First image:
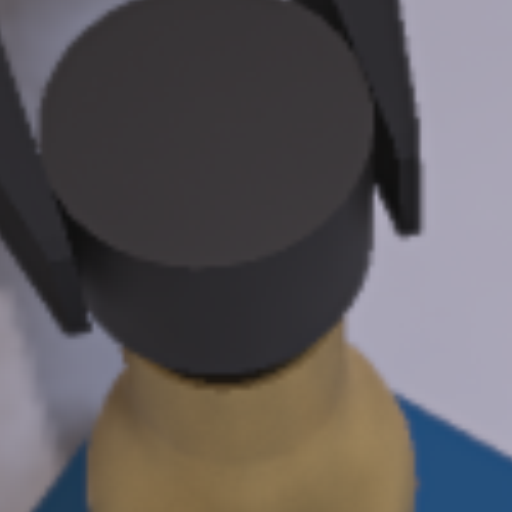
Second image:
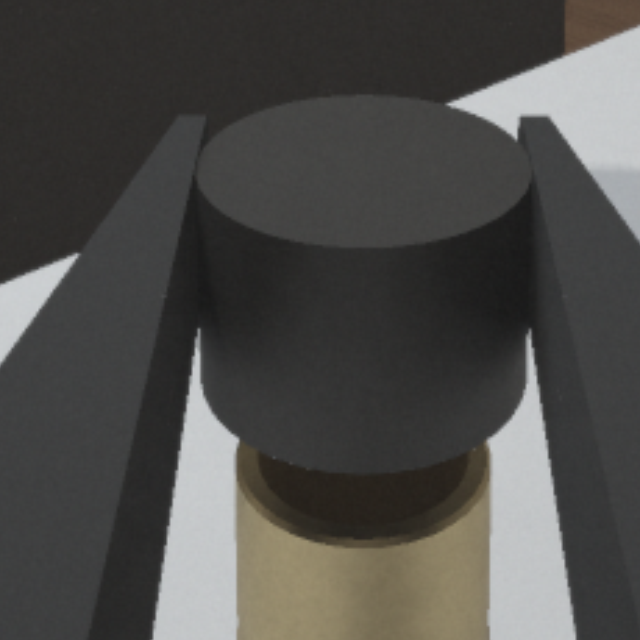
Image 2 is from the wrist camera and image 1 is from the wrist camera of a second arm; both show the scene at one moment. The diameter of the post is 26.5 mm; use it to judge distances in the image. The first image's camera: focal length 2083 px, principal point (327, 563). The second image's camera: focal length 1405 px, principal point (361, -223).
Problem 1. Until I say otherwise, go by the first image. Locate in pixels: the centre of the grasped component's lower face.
(220, 239)
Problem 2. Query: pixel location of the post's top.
(226, 283)
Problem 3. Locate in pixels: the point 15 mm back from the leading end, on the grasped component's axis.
(210, 162)
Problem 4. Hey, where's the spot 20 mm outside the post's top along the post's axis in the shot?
(214, 186)
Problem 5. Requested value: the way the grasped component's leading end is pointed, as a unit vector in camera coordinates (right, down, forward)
[0.02, 0.38, 0.93]
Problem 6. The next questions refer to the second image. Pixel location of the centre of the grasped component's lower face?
(363, 367)
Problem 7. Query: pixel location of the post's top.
(363, 451)
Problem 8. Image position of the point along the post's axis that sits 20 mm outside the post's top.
(363, 272)
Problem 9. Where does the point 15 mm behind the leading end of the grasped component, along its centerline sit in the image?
(363, 231)
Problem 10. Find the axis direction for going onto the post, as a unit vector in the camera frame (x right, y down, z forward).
[0.00, 0.98, 0.18]
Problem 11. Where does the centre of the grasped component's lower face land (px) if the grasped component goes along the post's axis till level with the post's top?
(363, 451)
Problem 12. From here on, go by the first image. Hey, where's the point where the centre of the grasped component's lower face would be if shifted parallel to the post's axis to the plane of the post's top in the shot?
(226, 283)
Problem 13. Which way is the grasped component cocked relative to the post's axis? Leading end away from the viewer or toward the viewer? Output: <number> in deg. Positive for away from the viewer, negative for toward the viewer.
0.0
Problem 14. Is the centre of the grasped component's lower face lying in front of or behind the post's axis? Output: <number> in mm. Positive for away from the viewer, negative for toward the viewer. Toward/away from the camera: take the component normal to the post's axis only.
0.0
